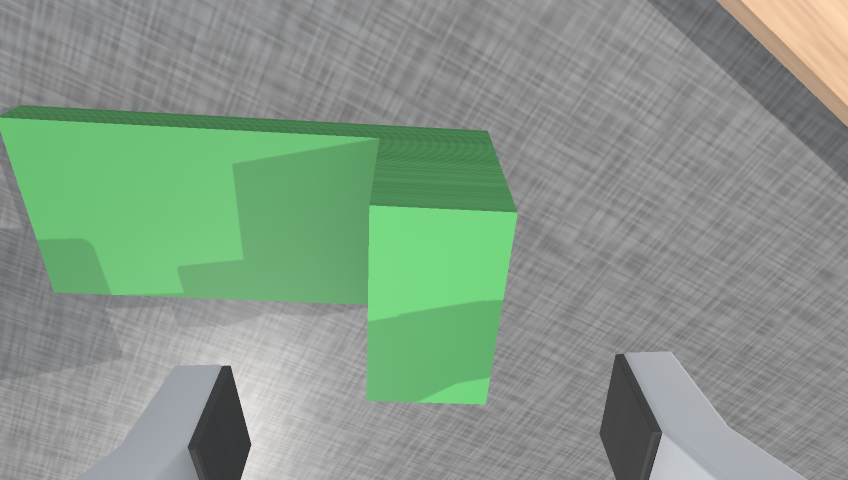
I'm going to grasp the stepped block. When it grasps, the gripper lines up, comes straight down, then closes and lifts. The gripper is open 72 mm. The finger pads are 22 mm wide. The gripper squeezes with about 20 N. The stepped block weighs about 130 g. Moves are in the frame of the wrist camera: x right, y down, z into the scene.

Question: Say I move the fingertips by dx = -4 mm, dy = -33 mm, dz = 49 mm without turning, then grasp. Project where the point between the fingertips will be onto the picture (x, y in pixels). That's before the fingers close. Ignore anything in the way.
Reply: (411, 236)

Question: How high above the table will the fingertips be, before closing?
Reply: 15 mm

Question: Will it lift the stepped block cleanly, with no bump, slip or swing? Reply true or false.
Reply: true

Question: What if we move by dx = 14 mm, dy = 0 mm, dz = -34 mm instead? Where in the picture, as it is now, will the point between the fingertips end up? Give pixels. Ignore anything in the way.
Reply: (531, 474)
